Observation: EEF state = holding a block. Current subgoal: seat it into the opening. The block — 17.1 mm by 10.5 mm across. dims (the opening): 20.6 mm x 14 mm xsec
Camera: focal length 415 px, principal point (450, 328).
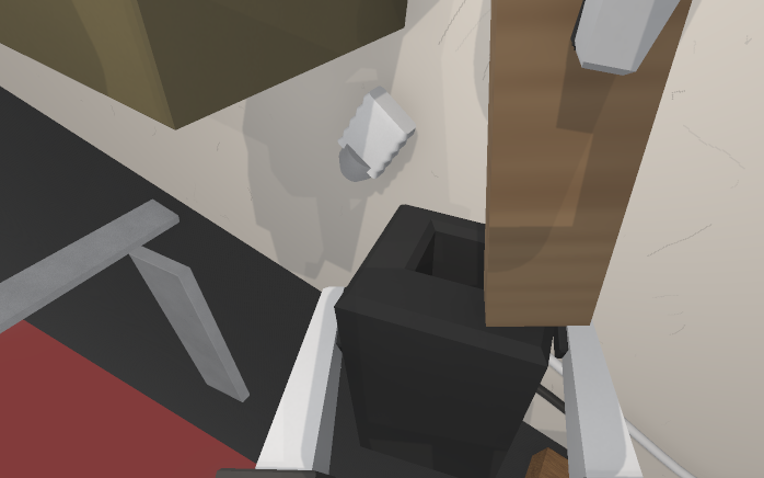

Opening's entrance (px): (473, 256)
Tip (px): (533, 304)
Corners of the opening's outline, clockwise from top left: (435, 224), (528, 248), (516, 292), (414, 265)
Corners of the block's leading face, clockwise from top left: (483, 284), (577, 282), (589, 326), (485, 327)
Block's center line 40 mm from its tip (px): (576, 28)
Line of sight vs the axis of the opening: 50°
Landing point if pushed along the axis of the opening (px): (529, 317)

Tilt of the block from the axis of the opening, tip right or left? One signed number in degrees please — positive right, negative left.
8

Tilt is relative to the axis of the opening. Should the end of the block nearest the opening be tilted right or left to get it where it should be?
left

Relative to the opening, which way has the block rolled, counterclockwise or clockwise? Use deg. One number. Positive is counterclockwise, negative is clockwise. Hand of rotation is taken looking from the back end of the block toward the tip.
15

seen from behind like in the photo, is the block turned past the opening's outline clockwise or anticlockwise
anticlockwise

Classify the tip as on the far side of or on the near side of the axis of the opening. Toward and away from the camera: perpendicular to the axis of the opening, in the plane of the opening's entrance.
Near side

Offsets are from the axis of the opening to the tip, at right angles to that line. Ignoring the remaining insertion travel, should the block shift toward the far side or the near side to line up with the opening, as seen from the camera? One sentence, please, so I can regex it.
It should shift toward the far side.

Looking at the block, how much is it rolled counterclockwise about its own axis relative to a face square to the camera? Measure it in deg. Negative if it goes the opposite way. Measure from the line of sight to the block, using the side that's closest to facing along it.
13
